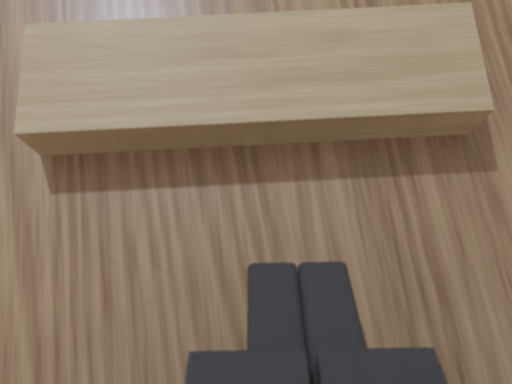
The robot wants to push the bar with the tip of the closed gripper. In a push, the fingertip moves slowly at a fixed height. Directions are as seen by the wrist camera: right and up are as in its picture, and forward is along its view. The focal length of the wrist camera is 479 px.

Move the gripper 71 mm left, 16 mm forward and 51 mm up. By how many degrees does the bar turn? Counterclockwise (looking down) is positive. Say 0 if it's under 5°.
-10

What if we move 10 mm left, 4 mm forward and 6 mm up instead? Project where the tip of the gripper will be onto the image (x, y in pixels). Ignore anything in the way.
(259, 266)
